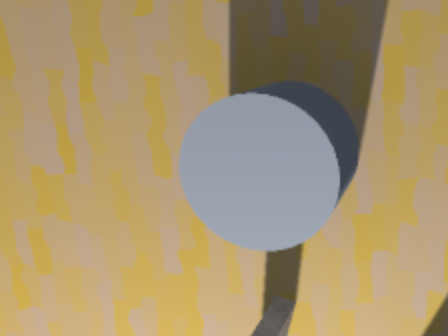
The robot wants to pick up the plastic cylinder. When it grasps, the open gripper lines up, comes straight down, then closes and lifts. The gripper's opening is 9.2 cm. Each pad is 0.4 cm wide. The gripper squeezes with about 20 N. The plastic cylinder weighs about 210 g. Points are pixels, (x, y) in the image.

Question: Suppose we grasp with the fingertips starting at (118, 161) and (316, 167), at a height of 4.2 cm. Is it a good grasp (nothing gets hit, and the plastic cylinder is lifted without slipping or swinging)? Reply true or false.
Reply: false
